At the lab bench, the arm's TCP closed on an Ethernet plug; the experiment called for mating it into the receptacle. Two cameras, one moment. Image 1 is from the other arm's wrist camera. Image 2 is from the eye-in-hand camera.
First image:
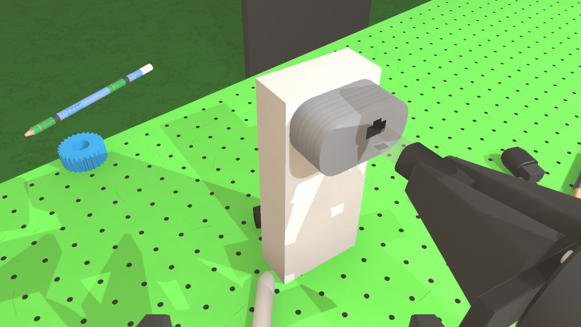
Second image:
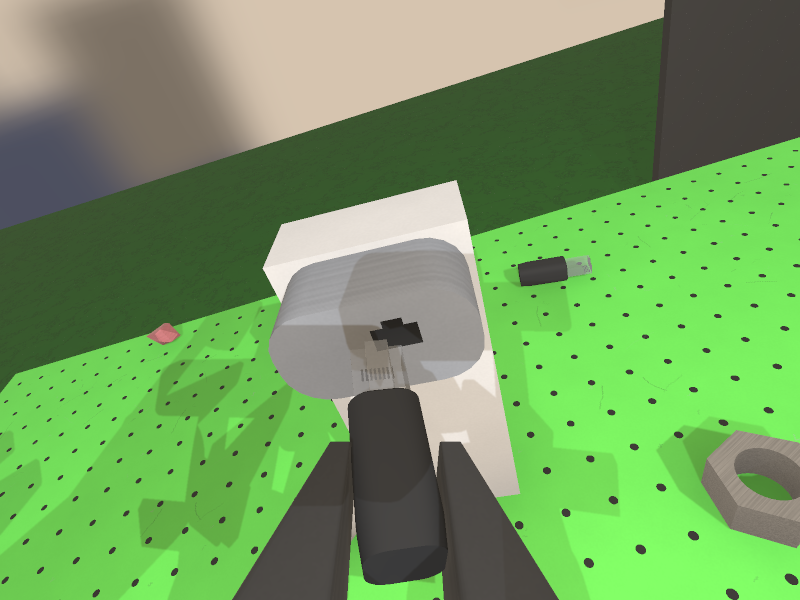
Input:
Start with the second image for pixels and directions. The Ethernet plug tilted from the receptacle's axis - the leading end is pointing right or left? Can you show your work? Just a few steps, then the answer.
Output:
Leading end at (376, 356)
30 mm back along its center line: (393, 478)
If it were straight, that would be at (370, 475)
The difference has a component of 23.1 px right
At about 5.63 px/mm, that's 23.1 / 5.63 = 4.1 mm
Its tail end leans asin(4.1 / 30) = 8° that way, so its leading end points left
=> left
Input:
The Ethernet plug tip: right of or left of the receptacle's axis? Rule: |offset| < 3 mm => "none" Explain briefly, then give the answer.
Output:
Leading end at (376, 356), receptacle at (396, 336)
Gap along the axis ≈ 7.5 mm
Pushed straight in, it lands at (377, 335)
Its miss has a component of 19.6 px left
Scale that way ≈ 4.11 px/mm
Offset = 19.6 / 4.11 = 4.8 mm
=> left
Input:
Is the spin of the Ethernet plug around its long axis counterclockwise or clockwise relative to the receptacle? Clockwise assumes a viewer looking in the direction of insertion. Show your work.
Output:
Across its leading end, its midline runs from (350, 359) to (401, 354)
Matched to the receptacle, that would run from (352, 363) to (400, 349)
So it's rolled about 15° clockwise
=> clockwise
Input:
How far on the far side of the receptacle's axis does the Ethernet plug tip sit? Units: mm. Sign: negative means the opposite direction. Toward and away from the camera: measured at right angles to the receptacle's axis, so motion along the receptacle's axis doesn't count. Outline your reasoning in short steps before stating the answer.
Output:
The second image: leading end at (376, 356), receptacle at (396, 336)
The first image: leading end at (380, 137), receptacle at (376, 129)
Let g be the gap along the axis, d the offset away from the second image's camera, and s the offset to the right in the second image
s ≈ -4.8 mm
In the second image it looks 4.6 mm out along the axis: 0.66 g + 0.75 d + 0.02 s = 4.6
In the first image it looks 1.8 mm across the axis (down is positive): 0.89 d - 0.46 s = 1.8
Solving: g = 7.6 mm, d = -0.5 mm
=> -0.5
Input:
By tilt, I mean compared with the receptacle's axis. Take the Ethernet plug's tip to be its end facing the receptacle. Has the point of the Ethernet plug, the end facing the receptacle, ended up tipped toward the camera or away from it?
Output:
Toward the camera
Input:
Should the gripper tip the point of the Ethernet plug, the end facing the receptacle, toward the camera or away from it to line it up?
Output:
Away from it
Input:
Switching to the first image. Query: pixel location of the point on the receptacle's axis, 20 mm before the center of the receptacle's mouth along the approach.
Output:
(406, 152)
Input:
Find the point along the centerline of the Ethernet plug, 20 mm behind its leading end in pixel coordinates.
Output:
(415, 162)
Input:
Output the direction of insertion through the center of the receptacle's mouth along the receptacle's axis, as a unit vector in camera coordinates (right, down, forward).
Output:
[-0.57, -0.54, 0.62]
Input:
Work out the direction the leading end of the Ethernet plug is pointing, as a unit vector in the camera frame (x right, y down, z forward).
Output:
[-0.66, -0.55, 0.51]
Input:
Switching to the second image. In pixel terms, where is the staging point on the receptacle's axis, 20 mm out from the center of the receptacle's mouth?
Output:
(396, 400)
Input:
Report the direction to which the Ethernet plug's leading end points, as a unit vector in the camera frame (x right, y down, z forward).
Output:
[-0.14, -0.63, 0.77]
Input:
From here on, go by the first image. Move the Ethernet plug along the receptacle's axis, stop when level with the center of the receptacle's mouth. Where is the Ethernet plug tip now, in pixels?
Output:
(369, 129)
